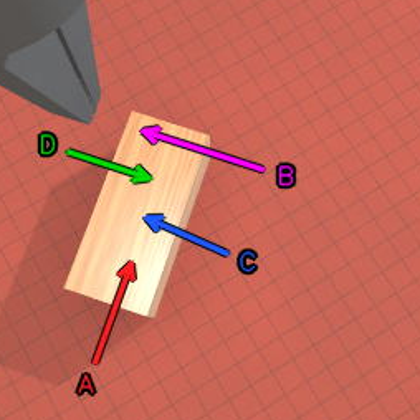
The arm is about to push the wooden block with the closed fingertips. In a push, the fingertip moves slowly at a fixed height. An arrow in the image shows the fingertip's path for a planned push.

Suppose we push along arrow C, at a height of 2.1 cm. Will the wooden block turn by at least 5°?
No
